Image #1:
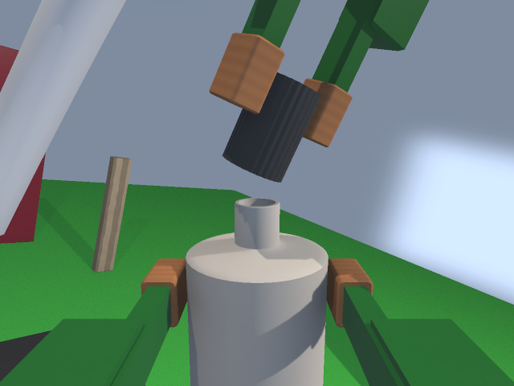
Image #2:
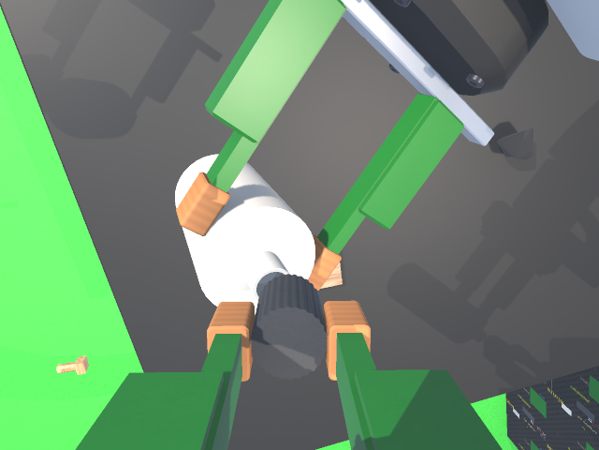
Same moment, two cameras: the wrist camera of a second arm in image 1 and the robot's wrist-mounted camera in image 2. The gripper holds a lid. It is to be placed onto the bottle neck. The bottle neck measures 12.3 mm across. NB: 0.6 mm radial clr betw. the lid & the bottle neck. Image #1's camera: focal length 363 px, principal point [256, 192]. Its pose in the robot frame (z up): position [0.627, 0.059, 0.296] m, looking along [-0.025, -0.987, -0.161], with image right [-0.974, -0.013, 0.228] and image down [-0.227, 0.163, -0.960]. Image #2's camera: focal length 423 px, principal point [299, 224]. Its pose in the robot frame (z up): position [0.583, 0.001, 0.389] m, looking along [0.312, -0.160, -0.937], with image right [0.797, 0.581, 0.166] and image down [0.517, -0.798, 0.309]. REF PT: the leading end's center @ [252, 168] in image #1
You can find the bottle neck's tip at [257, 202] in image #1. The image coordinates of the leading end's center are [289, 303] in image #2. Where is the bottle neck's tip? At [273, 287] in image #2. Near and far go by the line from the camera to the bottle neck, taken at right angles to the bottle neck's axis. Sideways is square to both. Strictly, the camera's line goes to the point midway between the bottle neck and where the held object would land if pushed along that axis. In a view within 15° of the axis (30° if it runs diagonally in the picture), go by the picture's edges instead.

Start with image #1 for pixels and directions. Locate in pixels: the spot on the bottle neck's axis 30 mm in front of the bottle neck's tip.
[257, 86]
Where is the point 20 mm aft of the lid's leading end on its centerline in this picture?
[284, 96]
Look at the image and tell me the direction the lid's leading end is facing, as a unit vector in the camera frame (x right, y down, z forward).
[-0.41, 0.89, 0.18]
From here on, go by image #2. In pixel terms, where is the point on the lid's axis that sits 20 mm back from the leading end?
[289, 336]
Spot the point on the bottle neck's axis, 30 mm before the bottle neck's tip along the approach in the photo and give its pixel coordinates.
[313, 354]
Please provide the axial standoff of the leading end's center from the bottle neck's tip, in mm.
9.3 mm
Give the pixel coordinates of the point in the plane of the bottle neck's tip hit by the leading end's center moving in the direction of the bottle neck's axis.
[278, 286]
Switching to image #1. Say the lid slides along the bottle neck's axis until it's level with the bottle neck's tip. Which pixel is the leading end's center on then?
[252, 202]
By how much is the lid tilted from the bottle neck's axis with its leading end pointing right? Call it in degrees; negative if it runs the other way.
-24
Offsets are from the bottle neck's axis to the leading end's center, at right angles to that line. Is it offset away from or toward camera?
Toward
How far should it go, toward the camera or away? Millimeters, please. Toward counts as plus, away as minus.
-0.9 mm
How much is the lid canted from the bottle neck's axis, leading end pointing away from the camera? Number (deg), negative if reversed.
0
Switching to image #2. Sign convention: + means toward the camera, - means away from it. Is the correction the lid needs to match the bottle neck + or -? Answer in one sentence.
The correction is +.
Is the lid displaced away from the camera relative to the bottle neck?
Yes
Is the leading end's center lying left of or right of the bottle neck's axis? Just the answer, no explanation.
right
